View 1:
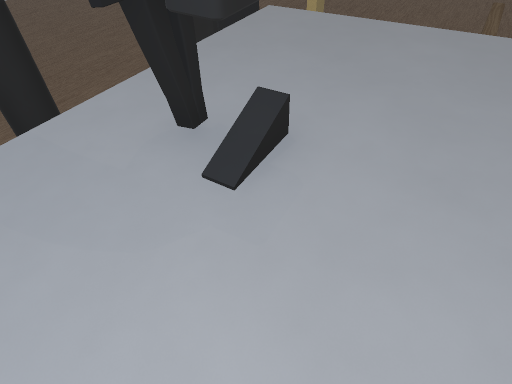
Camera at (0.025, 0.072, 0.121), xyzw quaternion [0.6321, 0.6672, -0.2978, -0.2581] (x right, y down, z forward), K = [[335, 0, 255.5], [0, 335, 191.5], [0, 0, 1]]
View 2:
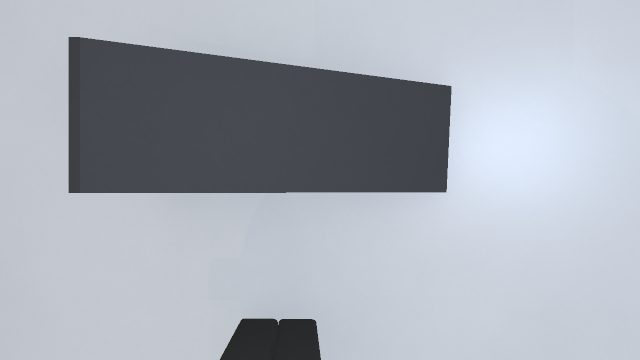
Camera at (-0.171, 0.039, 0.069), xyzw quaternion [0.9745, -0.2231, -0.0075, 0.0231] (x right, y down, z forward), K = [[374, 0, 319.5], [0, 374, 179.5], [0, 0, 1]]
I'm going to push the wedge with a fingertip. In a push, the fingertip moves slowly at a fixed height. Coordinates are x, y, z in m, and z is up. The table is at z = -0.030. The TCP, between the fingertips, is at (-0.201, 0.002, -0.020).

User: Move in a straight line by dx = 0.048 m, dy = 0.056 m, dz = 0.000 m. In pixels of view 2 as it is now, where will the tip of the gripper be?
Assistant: (355, 58)

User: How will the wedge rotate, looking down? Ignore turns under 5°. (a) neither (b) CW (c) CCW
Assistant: c
